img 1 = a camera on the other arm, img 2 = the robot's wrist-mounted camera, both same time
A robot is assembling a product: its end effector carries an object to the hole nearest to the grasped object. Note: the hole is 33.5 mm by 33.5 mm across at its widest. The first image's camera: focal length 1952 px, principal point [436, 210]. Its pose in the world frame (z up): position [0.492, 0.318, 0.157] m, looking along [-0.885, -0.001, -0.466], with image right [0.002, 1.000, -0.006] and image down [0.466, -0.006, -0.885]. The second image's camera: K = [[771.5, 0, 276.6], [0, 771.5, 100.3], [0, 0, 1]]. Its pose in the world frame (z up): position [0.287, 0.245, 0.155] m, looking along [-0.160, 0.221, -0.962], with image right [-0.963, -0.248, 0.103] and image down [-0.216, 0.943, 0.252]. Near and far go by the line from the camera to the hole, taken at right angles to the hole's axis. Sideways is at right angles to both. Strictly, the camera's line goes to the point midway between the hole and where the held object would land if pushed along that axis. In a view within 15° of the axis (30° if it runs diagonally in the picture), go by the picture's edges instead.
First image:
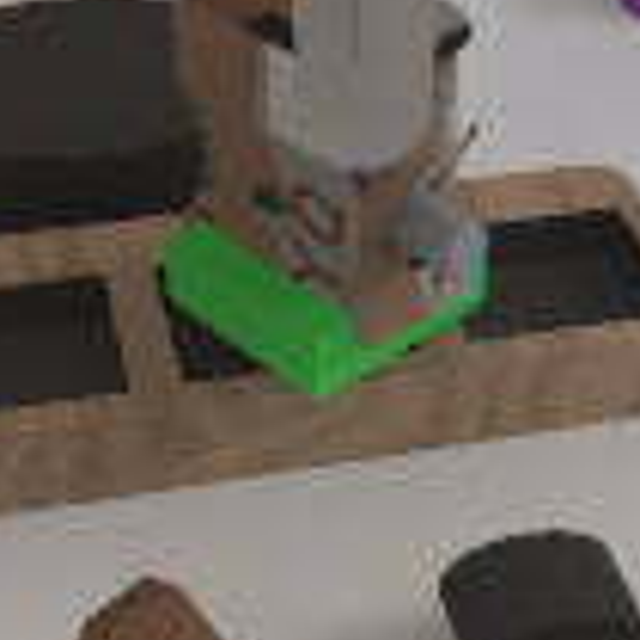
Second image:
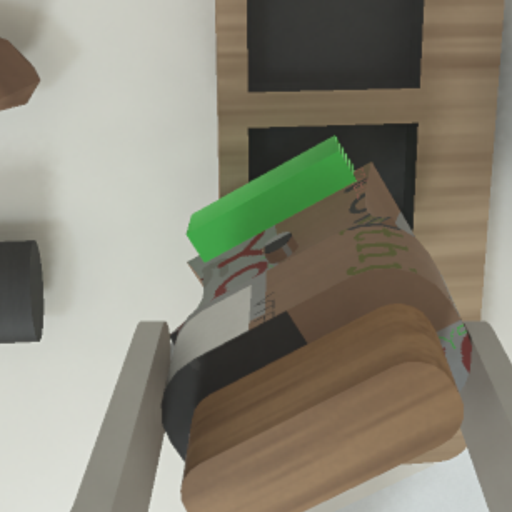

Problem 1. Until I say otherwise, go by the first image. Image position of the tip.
[325, 305]
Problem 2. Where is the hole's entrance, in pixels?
[281, 307]
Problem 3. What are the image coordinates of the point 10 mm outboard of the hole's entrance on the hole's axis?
[278, 246]
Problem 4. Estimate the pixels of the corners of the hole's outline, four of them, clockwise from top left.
[151, 266], [368, 238], [421, 350], [182, 384]
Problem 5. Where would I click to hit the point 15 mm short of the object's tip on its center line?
[324, 216]
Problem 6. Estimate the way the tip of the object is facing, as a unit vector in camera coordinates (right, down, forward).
[-0.01, 0.83, 0.55]
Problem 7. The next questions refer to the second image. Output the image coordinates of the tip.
[303, 238]
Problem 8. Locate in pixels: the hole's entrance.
[332, 205]
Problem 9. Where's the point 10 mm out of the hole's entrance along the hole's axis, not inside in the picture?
[341, 226]
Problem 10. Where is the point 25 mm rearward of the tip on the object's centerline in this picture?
[308, 301]
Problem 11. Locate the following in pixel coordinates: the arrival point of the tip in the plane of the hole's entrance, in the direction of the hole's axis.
[301, 232]
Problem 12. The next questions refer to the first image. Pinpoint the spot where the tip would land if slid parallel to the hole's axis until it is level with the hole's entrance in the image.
[326, 323]
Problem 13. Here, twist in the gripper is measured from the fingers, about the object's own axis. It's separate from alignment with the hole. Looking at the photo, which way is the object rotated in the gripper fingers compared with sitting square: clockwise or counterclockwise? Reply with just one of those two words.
counterclockwise
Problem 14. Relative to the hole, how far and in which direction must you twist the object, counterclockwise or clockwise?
Twist it 30° clockwise.
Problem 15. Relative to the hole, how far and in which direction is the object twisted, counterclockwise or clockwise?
It's twisted 30° counterclockwise.
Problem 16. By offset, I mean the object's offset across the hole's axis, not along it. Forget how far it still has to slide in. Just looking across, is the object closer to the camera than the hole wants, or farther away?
closer
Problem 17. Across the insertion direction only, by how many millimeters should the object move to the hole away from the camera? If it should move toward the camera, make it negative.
+5.2 mm
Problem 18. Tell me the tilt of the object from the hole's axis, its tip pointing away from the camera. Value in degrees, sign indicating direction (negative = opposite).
6
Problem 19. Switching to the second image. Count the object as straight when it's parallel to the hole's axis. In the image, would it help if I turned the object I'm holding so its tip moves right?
No
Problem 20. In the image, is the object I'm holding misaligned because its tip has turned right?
Yes
